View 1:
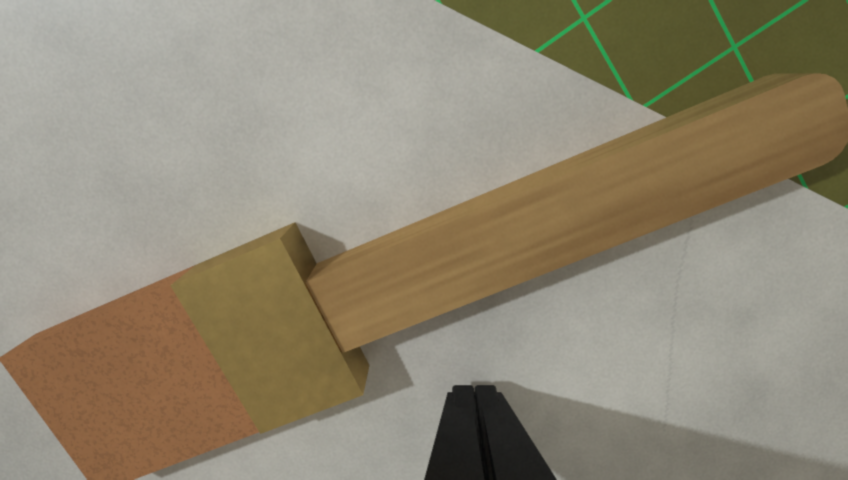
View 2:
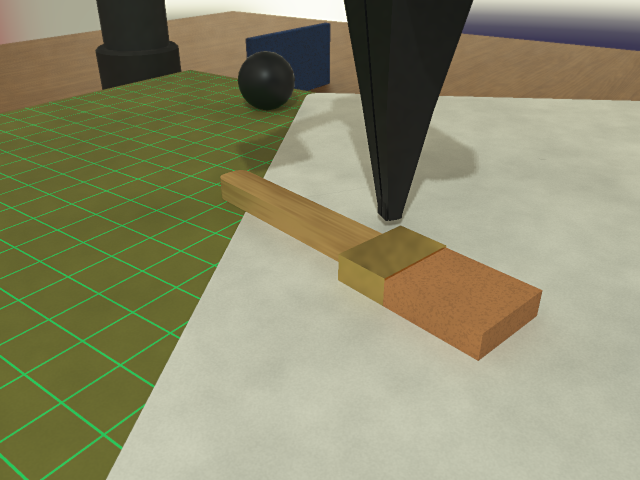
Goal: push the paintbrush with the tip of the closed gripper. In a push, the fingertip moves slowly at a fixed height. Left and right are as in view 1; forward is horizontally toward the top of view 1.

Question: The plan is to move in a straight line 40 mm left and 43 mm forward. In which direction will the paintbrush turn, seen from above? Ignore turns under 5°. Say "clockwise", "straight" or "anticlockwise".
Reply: anticlockwise

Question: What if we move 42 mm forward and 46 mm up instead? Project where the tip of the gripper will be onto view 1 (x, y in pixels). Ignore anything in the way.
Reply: (506, 323)
